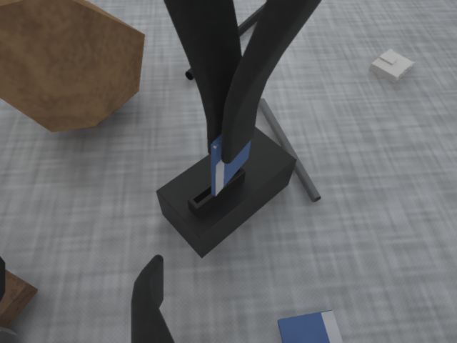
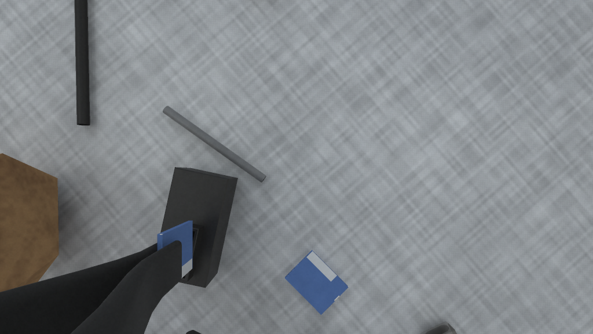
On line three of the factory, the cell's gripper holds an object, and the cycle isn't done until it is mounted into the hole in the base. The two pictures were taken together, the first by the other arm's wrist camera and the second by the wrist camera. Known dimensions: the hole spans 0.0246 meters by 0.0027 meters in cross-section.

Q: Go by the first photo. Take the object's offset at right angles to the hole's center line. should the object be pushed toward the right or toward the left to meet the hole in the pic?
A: toward the left

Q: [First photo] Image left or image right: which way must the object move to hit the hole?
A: Image left

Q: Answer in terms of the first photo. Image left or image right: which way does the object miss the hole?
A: Image right

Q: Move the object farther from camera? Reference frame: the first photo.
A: No

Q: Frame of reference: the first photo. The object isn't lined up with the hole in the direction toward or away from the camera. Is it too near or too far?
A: Too far

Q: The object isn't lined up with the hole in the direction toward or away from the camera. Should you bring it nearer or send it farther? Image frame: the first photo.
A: Nearer

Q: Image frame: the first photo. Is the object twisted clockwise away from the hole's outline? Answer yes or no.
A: No

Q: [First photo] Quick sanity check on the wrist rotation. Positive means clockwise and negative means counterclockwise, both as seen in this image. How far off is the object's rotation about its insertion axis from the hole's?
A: -12°

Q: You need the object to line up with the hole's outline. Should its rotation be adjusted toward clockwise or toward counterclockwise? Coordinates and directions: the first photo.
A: It should be adjusted toward clockwise.
